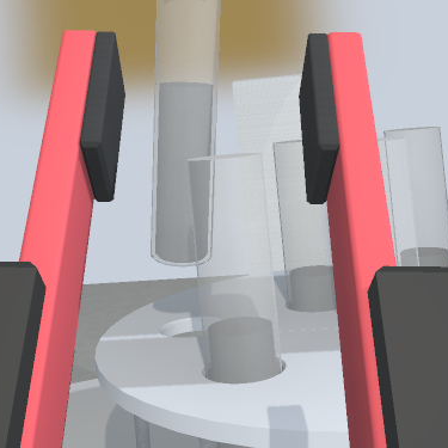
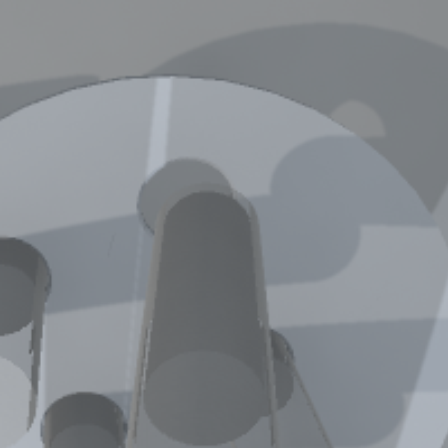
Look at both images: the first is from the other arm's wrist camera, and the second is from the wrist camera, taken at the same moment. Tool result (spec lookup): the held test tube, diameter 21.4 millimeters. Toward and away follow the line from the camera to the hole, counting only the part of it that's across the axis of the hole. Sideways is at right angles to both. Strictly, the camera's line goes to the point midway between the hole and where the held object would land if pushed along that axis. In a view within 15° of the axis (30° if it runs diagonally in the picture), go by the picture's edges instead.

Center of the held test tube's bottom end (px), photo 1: (181, 257)
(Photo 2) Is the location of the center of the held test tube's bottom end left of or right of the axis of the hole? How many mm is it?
Right, 2.1 mm
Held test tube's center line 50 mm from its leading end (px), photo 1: (185, 114)
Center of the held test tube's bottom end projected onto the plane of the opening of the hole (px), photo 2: (193, 196)
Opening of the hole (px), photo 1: (193, 326)
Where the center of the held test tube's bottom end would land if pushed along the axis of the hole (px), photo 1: (187, 326)
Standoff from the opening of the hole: 23.7 mm
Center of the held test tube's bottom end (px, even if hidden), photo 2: (207, 227)
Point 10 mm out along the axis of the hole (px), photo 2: (192, 217)
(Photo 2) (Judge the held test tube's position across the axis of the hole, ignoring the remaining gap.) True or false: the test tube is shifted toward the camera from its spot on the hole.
True
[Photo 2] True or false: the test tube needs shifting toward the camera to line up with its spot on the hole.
False
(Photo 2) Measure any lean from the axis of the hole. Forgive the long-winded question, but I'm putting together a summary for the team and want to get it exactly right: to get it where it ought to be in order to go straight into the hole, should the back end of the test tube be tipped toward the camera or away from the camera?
Toward
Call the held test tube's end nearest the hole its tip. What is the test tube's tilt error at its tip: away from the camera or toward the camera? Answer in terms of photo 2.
The tip is off by 4° toward the camera.
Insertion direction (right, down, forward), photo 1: [0.09, 0.99, -0.04]
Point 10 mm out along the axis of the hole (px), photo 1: (190, 297)
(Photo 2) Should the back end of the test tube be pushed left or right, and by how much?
Right, 10°
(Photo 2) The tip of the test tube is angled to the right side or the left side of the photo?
It is angled to the right side.
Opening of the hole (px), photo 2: (187, 205)
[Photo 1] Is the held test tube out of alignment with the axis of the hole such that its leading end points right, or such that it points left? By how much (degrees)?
Left, 7 degrees
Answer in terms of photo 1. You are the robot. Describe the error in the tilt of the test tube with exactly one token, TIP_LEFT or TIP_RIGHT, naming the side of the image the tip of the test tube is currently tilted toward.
TIP_LEFT
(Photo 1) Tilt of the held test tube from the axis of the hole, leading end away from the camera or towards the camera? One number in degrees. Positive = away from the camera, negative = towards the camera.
9
